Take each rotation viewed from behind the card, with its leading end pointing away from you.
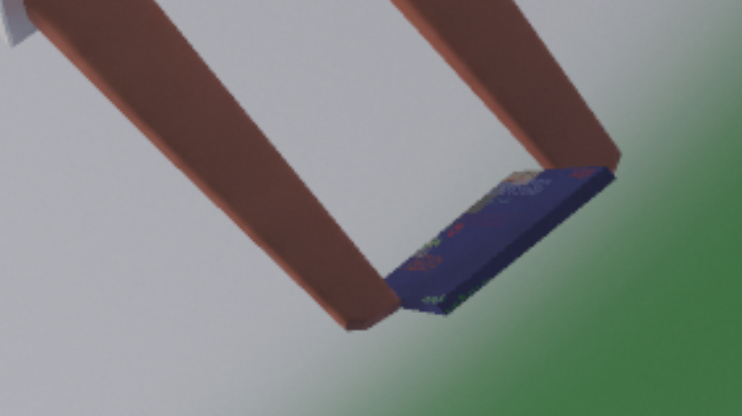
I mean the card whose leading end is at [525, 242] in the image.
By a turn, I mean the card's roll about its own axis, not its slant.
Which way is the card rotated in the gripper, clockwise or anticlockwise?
Clockwise

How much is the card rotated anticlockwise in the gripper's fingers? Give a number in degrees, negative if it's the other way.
-9
